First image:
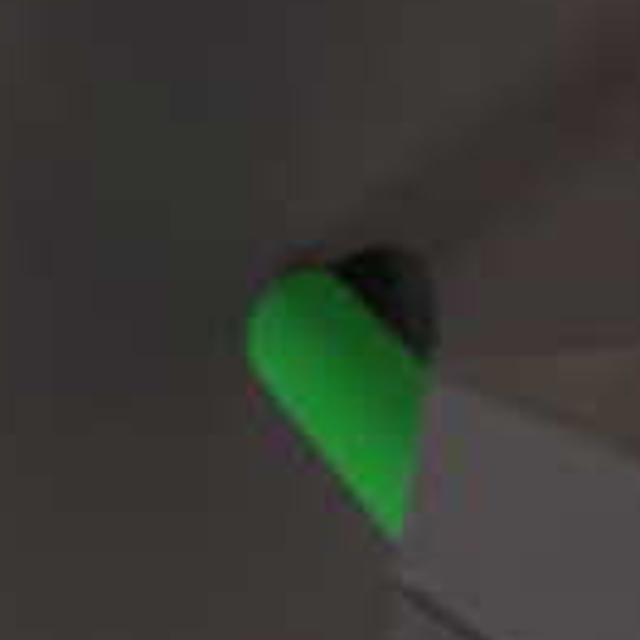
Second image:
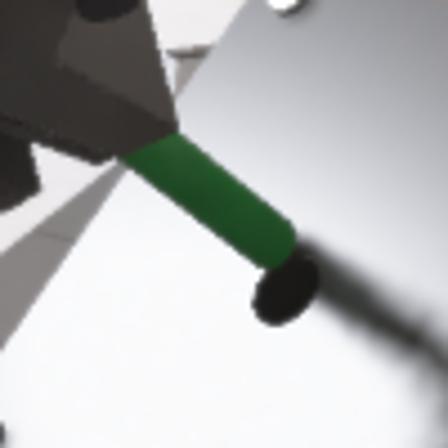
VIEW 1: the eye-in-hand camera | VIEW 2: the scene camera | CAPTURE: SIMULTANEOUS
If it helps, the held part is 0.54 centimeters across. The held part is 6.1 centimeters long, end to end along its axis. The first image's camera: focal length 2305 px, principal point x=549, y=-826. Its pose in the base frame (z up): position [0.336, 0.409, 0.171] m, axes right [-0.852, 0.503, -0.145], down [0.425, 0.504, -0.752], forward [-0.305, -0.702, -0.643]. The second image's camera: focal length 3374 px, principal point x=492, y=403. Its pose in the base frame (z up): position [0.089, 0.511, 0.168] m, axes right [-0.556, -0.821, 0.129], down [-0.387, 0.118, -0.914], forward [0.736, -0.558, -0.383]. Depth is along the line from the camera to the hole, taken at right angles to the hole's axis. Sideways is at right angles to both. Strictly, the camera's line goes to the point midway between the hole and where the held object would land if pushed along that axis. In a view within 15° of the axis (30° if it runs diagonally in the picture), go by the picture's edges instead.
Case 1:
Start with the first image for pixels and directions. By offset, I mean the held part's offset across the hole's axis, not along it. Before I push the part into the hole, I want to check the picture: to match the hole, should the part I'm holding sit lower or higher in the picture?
lower

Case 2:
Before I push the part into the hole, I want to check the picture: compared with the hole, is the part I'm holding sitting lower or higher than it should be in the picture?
higher
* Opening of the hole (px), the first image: x=373, y=325
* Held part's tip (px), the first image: x=300, y=328
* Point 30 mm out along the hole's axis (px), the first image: x=627, y=599
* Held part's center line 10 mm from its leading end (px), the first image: x=372, y=407
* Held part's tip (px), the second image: x=274, y=245
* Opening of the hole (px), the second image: x=285, y=290
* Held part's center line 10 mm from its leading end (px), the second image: x=212, y=196
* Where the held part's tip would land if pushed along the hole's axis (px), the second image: x=283, y=252
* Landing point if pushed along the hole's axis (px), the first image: x=292, y=318
